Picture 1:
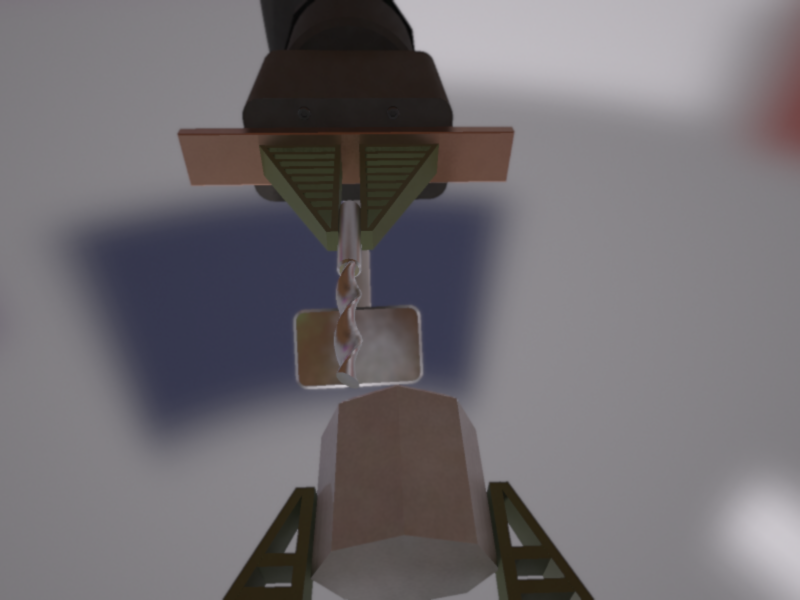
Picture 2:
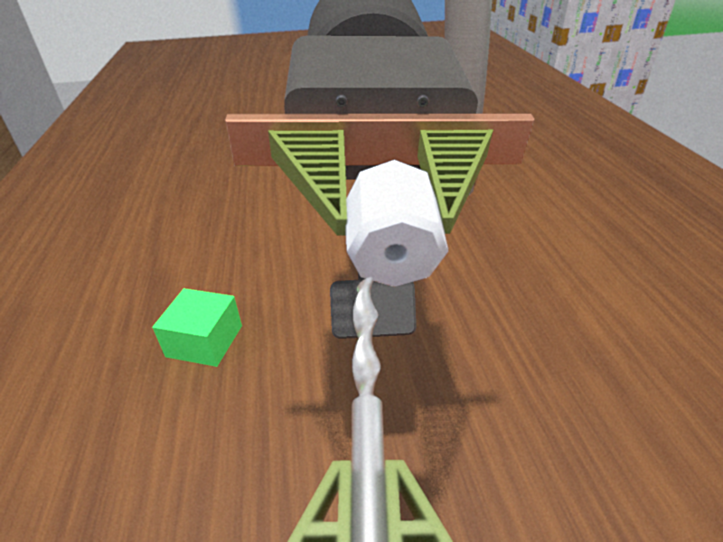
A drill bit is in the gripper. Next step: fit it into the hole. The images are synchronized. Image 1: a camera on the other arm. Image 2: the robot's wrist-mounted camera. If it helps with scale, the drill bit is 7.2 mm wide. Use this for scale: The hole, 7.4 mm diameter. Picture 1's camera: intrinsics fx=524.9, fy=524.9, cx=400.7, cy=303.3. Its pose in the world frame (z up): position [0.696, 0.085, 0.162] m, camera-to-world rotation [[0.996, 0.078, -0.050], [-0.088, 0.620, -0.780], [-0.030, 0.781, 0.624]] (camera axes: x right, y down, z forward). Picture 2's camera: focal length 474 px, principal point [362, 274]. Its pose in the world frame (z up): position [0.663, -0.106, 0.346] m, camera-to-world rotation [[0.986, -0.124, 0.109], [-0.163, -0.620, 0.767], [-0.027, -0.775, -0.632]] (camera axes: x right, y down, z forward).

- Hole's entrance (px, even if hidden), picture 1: [394, 426]

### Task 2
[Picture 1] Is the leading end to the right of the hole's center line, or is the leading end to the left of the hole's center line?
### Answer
Left

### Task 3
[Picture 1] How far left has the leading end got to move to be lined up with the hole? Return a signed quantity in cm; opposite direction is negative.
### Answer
-1.03
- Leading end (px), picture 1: [348, 380]
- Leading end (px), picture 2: [365, 284]
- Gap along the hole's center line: 1.10 cm
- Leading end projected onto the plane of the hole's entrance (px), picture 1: [346, 421]
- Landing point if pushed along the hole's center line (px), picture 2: [363, 260]
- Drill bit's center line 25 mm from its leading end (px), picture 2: [366, 348]

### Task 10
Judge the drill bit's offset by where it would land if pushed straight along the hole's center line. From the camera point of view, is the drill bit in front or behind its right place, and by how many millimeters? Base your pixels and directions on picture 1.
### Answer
In front, 2.2 mm
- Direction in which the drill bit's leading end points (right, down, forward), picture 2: [-0.01, -0.66, 0.75]

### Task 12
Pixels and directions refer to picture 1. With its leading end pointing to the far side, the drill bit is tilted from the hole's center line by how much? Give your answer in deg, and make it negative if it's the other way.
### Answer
-2.9

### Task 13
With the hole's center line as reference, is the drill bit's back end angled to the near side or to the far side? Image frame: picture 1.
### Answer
Far side
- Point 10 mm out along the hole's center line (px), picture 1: [392, 389]
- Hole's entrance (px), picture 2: [395, 253]
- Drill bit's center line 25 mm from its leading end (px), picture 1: [348, 308]
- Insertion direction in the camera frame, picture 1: [0.04, 0.69, -0.72]
